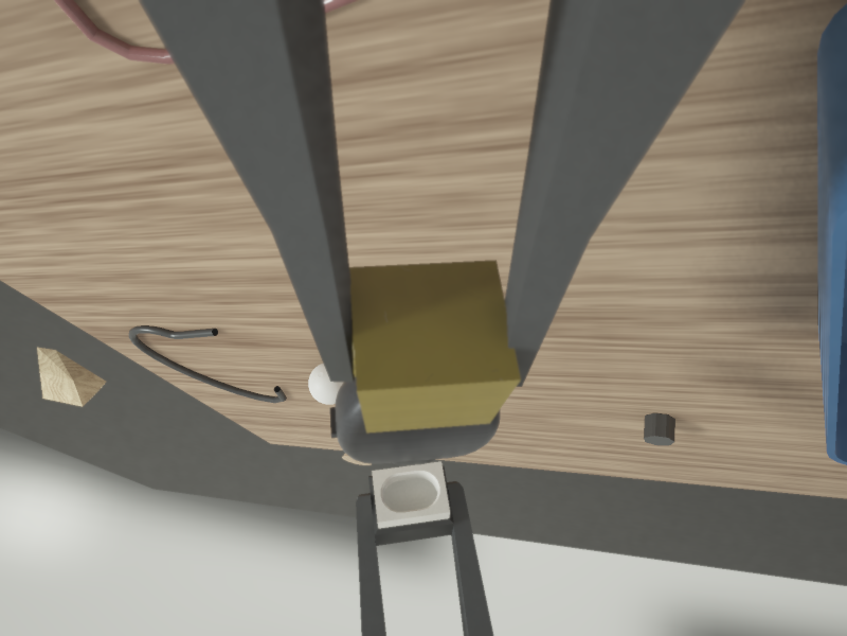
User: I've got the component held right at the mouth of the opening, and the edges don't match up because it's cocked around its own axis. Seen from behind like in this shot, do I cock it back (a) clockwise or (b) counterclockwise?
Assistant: b

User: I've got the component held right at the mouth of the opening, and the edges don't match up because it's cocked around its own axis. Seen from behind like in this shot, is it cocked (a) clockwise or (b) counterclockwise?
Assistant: a

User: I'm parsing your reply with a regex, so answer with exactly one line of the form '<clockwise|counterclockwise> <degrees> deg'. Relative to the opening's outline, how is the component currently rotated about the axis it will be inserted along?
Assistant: clockwise 2.1 deg

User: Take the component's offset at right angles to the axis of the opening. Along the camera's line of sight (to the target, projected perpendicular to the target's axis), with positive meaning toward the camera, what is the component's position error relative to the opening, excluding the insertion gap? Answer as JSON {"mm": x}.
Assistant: {"mm": -2.9}

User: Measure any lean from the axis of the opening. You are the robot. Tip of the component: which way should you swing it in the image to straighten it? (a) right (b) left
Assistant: a

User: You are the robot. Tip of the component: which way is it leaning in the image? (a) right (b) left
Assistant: b

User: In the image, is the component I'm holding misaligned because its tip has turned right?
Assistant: No

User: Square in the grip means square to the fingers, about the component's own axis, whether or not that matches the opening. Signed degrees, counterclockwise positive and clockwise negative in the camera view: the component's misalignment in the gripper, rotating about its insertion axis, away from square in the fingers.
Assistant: 7.8°

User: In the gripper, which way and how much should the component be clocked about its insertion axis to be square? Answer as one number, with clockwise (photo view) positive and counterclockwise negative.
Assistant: 7.8°

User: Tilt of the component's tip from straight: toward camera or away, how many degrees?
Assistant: Away, 1.9°

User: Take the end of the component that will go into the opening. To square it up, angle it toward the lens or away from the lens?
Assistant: Toward the lens
